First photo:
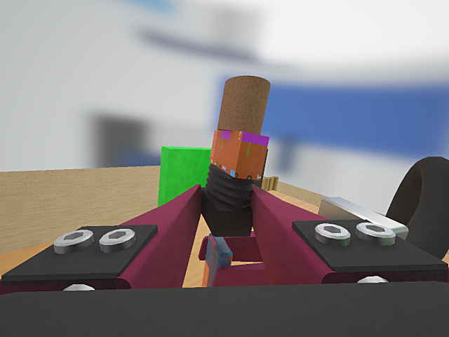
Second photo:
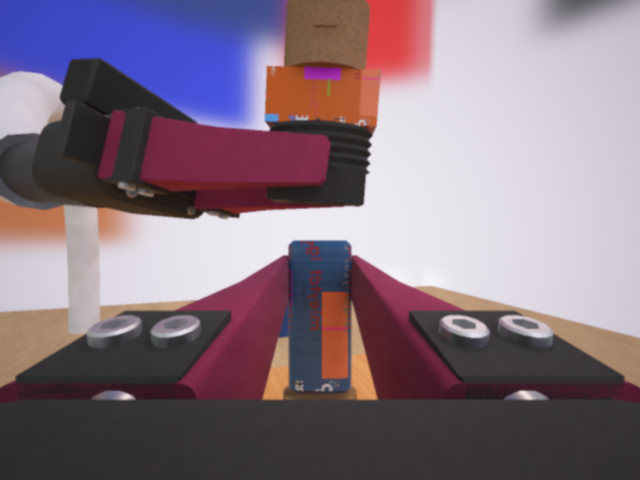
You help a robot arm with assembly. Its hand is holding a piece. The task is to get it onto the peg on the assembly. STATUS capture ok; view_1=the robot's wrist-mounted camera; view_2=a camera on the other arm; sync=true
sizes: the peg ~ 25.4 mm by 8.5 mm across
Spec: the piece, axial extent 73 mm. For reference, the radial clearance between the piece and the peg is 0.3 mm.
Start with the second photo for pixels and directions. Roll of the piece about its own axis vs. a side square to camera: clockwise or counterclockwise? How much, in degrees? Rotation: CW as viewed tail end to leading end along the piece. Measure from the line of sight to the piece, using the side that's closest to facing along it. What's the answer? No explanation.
4.1° clockwise

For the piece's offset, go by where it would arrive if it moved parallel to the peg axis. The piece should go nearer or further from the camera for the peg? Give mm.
Nearer, 2.5 mm.

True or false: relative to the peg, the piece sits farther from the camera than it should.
True

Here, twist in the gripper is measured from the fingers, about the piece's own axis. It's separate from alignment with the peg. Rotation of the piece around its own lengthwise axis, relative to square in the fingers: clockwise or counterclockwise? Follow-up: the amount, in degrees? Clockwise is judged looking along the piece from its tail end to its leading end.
19.0° counterclockwise

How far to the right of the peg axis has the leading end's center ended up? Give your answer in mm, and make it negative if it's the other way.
-1.4

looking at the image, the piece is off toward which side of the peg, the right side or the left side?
the left side

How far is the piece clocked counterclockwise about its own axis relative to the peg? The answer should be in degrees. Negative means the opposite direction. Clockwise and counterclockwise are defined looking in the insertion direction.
-3.1

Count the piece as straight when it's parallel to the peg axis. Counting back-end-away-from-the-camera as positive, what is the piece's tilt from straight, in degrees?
-3.7 degrees

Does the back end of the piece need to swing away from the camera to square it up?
Yes
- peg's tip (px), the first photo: (220, 241)
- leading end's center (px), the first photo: (221, 220)
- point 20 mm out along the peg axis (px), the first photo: (225, 210)
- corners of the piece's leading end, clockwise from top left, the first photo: (197, 206), (226, 208), (251, 237), (213, 237)
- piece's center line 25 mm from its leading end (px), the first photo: (229, 177)
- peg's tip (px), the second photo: (319, 240)
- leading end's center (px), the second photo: (316, 203)
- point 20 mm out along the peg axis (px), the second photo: (319, 189)
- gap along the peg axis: 14.9 mm
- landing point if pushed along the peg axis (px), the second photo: (316, 240)
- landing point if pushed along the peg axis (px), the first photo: (217, 243)

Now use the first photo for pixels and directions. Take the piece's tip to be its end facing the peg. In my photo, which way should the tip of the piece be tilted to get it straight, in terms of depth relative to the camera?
Away from the camera

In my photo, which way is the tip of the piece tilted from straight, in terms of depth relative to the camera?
Toward the camera
